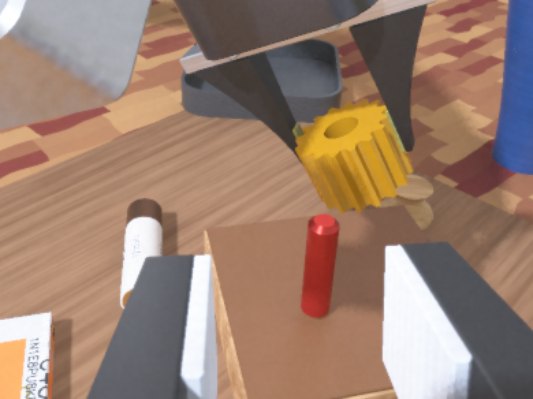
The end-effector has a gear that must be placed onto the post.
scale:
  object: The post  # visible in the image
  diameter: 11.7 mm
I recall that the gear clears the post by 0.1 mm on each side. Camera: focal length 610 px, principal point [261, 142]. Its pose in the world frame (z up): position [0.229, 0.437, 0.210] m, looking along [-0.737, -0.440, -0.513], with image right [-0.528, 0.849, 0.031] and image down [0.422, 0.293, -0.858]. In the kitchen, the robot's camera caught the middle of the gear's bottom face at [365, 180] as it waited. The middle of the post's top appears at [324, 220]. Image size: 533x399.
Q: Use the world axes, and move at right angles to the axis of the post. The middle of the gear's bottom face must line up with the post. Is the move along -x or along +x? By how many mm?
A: +x, 2 mm
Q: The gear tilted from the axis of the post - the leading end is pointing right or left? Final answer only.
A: Right
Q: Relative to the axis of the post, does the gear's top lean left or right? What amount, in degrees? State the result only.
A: Left, 27°
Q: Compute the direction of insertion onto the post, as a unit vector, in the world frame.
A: [0.00, 0.00, -1.00]
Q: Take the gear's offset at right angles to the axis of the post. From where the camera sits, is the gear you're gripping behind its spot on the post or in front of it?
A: In front
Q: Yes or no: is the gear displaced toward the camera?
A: Yes
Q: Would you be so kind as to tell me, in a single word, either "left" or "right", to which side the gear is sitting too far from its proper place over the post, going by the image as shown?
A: right
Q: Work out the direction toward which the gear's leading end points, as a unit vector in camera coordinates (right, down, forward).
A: [0.43, 0.80, 0.42]
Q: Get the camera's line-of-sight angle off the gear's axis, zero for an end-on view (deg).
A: 57°
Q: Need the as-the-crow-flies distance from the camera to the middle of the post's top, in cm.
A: 22.6 cm
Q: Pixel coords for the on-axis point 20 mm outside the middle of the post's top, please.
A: [329, 174]
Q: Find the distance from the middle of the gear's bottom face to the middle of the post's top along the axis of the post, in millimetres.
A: 21 mm
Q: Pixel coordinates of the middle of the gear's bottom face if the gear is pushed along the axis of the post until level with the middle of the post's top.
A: [359, 229]
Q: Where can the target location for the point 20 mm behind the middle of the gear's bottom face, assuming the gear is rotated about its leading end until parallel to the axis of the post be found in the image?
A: [373, 130]
